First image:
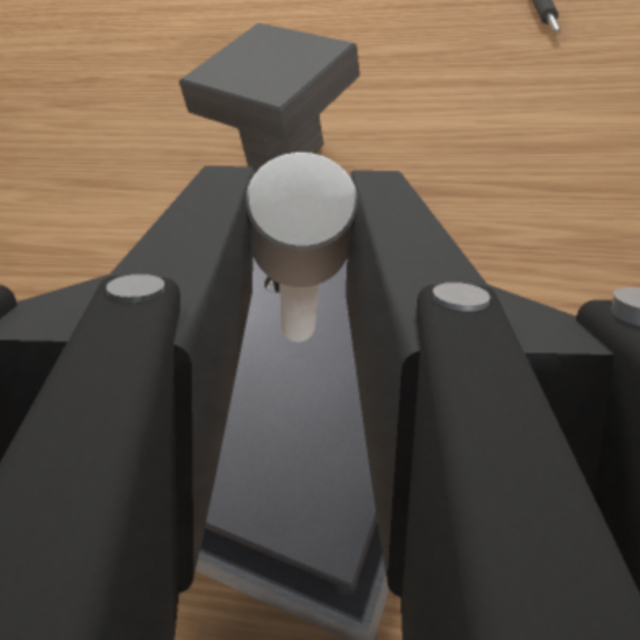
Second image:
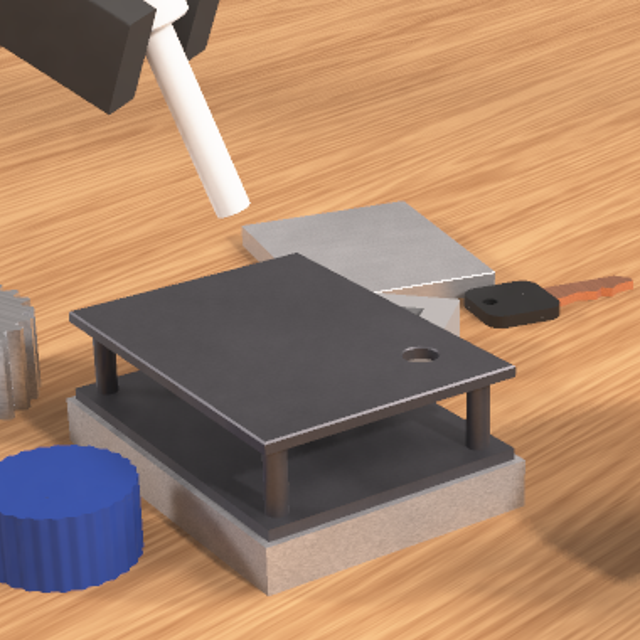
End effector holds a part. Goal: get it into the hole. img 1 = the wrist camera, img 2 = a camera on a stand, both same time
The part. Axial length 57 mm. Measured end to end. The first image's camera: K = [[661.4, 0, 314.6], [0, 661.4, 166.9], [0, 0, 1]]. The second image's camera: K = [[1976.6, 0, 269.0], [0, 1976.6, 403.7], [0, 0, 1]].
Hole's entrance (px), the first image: (277, 281)
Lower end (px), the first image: (298, 325)
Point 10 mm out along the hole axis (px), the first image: (271, 258)
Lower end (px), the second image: (233, 209)
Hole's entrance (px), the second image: (420, 354)
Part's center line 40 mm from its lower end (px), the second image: (156, 34)
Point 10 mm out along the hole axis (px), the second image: (420, 310)
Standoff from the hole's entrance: 29.0 mm
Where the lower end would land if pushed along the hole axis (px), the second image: (239, 336)
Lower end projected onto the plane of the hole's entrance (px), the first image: (315, 397)
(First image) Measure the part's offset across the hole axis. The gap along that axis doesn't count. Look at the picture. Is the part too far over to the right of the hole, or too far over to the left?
right
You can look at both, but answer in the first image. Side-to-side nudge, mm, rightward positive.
-2.3 mm
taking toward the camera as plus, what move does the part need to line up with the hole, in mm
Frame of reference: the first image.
-40.3 mm
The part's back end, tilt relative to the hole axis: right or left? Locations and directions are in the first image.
Right
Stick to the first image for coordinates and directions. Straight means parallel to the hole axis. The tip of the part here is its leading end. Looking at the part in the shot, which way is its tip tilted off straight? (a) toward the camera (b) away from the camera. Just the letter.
b
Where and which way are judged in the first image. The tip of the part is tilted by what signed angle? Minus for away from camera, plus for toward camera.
-20°
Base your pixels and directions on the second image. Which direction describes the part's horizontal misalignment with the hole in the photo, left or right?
Left
